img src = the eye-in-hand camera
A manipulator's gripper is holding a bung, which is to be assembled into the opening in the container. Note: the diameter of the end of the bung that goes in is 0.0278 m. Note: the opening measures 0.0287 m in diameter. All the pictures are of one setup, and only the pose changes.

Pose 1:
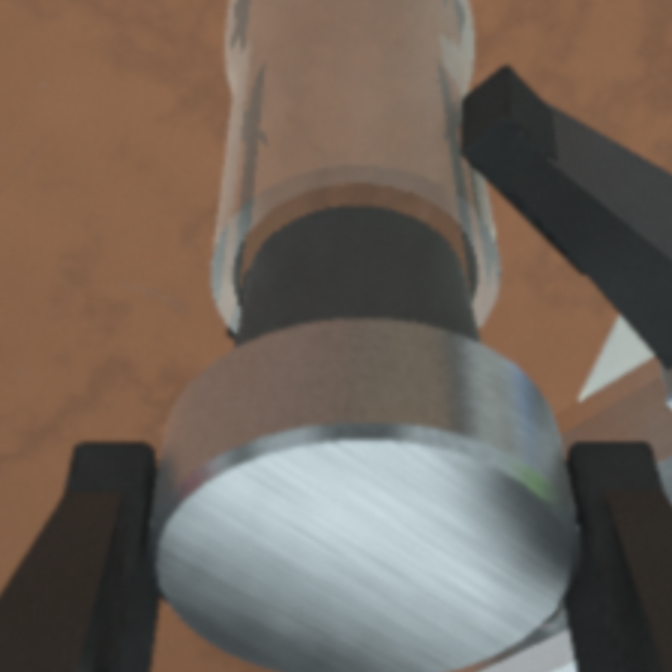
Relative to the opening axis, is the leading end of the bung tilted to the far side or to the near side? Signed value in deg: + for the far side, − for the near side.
0

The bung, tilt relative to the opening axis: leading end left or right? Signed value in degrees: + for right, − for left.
0

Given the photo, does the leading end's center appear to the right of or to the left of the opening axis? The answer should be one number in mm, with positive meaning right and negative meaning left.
0

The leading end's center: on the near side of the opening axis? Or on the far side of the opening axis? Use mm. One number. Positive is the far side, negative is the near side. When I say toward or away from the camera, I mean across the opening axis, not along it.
0

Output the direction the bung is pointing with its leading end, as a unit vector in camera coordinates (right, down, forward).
[0.01, -0.64, 0.77]

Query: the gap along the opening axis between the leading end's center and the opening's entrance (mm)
2

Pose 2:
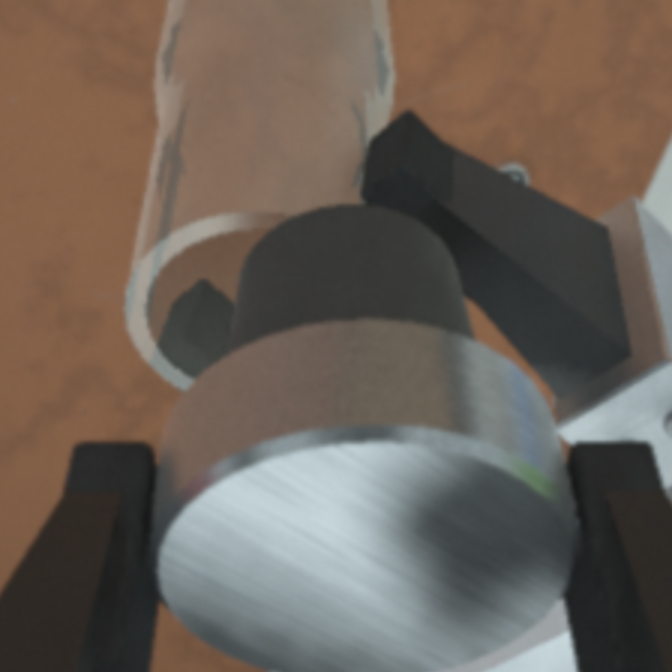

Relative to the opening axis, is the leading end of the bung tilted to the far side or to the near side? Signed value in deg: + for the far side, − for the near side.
0

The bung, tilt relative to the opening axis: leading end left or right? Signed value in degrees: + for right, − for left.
-1

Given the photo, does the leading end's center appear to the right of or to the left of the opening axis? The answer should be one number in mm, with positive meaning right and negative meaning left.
+10

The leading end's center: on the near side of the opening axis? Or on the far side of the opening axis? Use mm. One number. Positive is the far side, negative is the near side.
-9

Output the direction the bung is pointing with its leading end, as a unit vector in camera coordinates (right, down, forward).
[-0.01, -0.64, 0.76]

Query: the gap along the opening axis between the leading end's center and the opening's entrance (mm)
4

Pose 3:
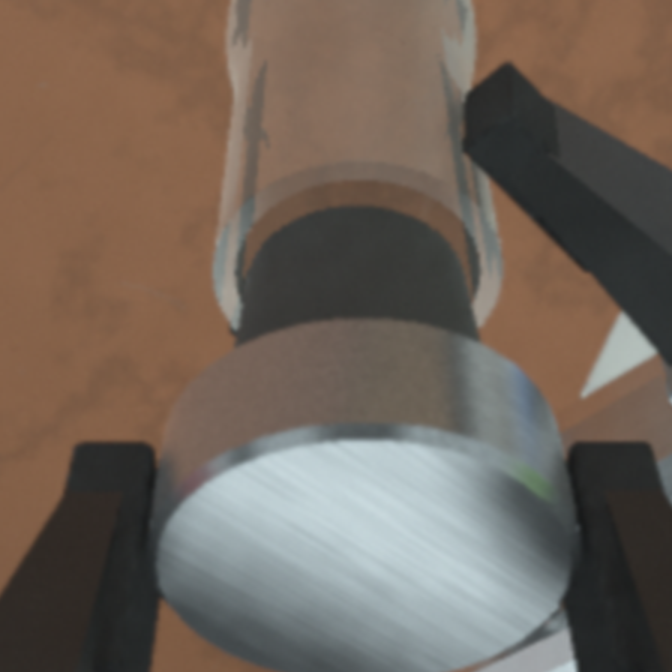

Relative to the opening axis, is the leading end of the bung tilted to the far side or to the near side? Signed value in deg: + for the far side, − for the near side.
0

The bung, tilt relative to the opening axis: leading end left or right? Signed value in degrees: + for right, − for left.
0

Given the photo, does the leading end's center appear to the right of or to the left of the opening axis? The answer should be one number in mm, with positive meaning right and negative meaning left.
0

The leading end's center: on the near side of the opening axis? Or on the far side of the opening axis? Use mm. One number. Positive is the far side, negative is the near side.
0

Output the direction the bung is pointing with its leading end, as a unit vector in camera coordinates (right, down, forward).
[0.01, -0.64, 0.77]

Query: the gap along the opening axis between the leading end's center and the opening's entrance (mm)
2
